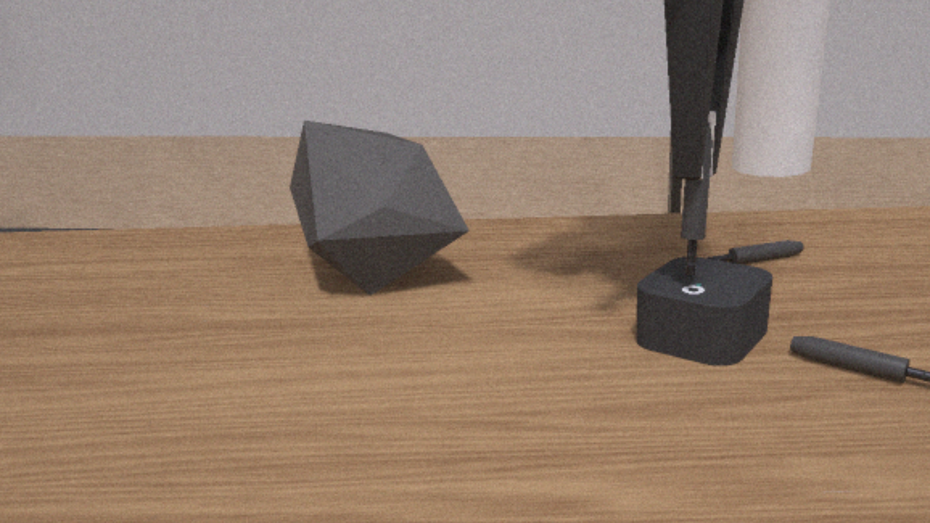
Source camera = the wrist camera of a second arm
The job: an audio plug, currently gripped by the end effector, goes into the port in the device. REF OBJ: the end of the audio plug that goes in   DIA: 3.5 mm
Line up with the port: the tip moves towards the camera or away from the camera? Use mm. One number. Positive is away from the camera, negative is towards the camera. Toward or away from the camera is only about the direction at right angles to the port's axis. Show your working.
Tip at (690, 275), port at (693, 289)
Gap along the axis ≈ 5.7 mm
Pushed straight in, it lands at (689, 290)
Its miss has a component of 0.5 px towards the camera
Scale that way ≈ 0.99 px/mm
Offset = 0.5 / 0.99 = 0.5 mm
So: 0.5
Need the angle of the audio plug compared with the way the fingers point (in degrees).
1°
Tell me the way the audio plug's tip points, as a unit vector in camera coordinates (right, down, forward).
[-0.03, 0.95, 0.32]
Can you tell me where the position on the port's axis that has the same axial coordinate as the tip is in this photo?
(694, 275)
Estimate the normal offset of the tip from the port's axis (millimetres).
1.6 mm
